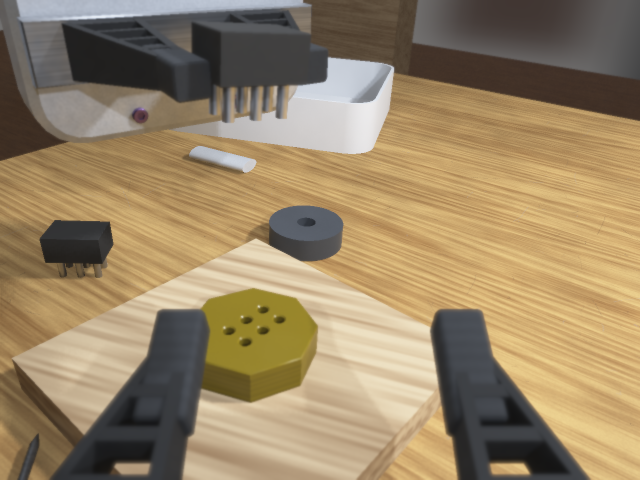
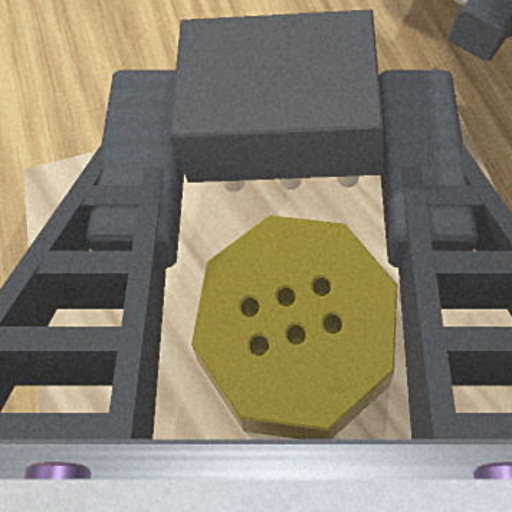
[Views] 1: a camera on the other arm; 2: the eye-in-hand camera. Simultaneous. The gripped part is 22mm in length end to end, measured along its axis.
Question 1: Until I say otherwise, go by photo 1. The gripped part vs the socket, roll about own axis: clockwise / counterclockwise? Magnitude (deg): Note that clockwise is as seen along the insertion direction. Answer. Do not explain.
15 deg clockwise

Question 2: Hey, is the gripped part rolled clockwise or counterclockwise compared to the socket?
Clockwise

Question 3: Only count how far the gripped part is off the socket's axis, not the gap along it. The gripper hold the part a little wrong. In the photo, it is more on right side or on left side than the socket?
Left side

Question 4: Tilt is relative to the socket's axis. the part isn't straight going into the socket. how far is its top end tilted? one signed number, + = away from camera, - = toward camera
+3°

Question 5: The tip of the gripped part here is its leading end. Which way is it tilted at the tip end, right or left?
left

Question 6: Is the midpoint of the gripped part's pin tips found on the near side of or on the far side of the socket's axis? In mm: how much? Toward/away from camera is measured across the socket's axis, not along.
0 mm

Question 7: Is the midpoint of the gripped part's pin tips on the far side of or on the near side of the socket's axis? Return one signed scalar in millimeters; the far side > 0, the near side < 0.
0
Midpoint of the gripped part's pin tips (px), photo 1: (248, 115)
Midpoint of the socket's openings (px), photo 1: (254, 324)
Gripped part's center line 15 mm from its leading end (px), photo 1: (250, 58)
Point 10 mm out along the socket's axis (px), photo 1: (254, 300)
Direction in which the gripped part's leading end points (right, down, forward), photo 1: [-0.10, 0.88, 0.46]
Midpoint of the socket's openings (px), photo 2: (291, 314)
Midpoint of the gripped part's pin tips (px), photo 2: (290, 153)
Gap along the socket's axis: 73 mm
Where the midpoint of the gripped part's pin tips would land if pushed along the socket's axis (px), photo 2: (295, 316)
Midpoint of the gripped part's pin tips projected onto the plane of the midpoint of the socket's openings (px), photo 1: (251, 324)
